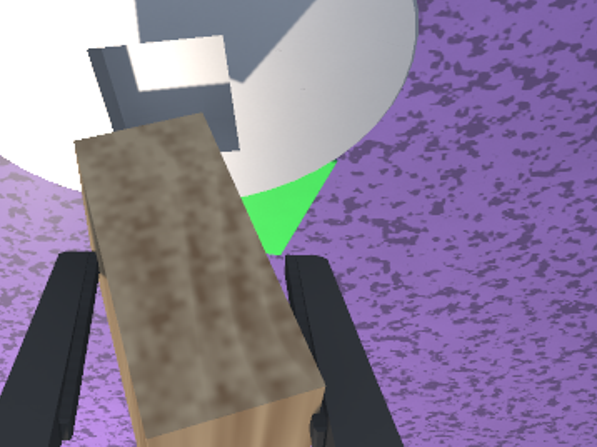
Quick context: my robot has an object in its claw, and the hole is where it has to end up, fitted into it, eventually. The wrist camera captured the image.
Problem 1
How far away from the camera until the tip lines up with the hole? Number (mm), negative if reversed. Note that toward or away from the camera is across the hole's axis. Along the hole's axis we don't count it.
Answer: -1.8

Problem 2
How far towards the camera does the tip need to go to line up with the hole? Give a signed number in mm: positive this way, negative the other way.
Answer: 1.8

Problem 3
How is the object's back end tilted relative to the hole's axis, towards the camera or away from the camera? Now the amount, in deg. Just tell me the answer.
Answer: 4.6° towards

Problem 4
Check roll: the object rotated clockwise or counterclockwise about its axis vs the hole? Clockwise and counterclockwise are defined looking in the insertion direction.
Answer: Clockwise

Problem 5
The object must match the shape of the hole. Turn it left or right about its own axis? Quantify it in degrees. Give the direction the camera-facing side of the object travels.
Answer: 8.1° left

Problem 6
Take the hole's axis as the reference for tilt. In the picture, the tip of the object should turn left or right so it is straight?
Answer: right

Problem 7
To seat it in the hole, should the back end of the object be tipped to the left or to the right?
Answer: left

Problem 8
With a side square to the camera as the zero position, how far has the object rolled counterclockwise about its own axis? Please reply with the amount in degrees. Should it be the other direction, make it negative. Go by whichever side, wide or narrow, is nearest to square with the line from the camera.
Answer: -8.7
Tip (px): (143, 184)
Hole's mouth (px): (168, 103)
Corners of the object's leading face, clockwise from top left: (73, 140), (202, 112), (201, 220), (90, 248)
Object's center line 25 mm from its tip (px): (177, 289)
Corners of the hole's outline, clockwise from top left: (86, 48), (222, 35), (240, 150), (122, 159)
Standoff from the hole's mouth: 21.2 mm
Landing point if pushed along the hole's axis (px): (148, 107)
